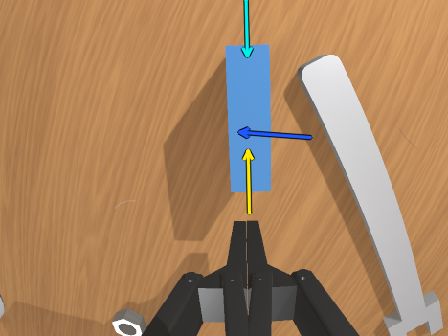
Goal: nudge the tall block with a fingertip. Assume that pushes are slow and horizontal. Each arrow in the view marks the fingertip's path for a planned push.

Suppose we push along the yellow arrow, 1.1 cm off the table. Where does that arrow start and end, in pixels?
From (249, 213) to (248, 151)

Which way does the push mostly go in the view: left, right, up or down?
up

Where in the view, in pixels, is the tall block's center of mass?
(247, 109)

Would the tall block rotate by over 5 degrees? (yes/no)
no
